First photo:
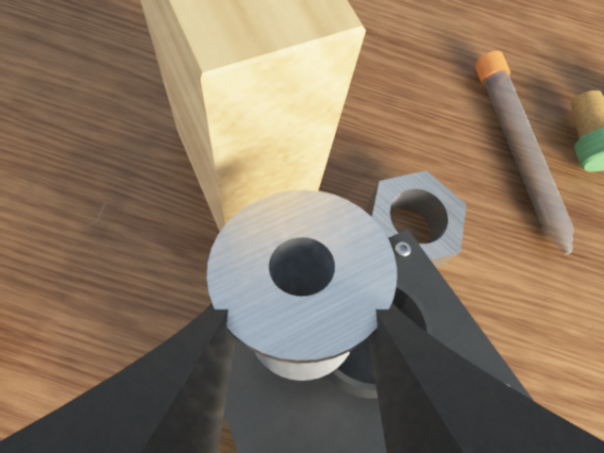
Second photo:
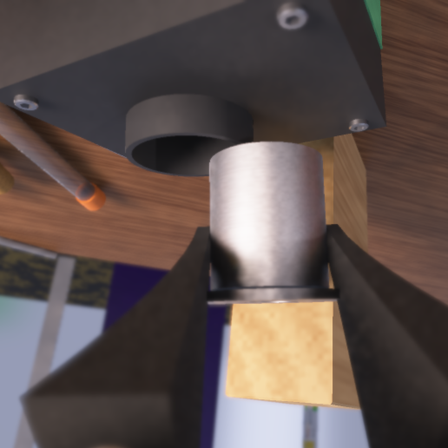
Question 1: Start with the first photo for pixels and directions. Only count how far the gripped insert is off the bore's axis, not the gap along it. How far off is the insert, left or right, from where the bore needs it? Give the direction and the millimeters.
16.9 mm left
